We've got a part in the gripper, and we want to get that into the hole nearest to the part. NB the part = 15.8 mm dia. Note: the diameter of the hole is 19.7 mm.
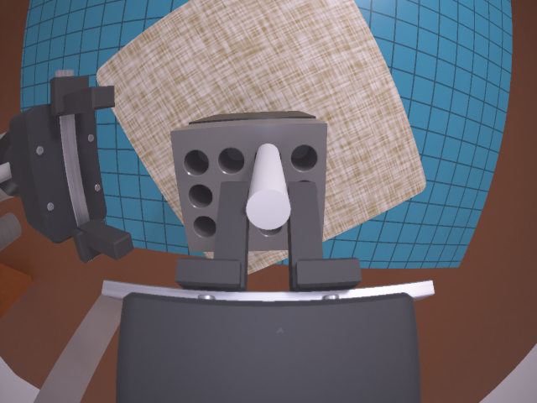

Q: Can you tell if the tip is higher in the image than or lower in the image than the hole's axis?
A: higher
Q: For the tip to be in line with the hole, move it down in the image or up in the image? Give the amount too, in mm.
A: 5.0 mm down
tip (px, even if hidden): [267, 154]
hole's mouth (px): [267, 159]
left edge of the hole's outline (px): [254, 159]
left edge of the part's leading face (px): [257, 154]
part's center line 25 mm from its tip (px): [267, 162]
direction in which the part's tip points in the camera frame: [0.00, -0.38, 0.93]
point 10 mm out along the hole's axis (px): [267, 162]
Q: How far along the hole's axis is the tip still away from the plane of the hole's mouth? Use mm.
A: Can't tell exactly when looking along the axis: probably 0 to 17 mm. A side view would help.
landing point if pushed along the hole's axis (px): [267, 153]
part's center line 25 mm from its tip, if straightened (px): [267, 162]
